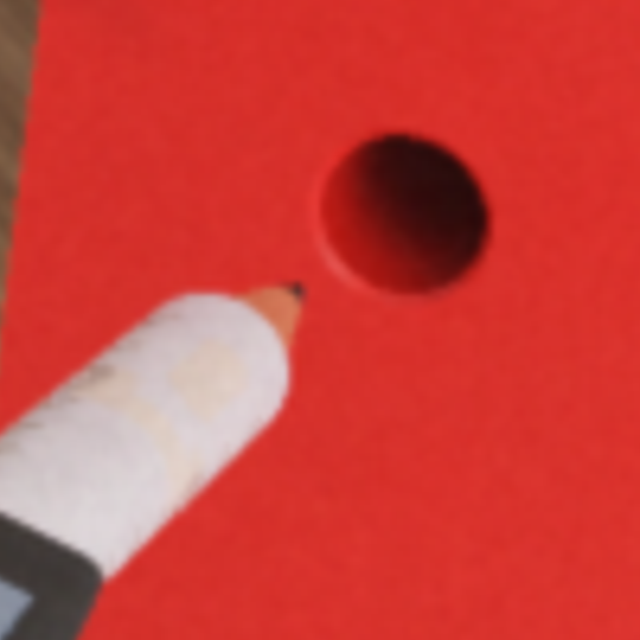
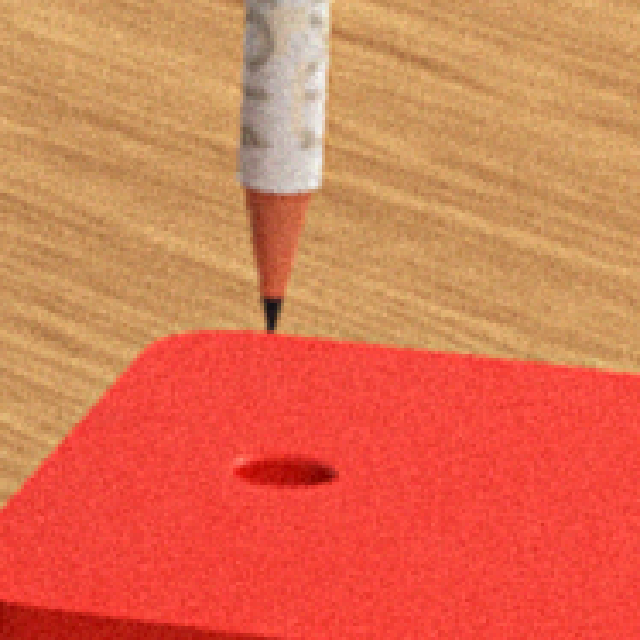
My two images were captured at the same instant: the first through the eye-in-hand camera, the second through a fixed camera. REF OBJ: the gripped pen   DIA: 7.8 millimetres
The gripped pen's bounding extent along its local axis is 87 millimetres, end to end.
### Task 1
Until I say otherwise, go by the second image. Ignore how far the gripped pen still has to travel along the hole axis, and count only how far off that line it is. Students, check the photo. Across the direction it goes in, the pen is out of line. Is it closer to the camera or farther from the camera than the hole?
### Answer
Closer
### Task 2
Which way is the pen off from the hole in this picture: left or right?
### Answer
left
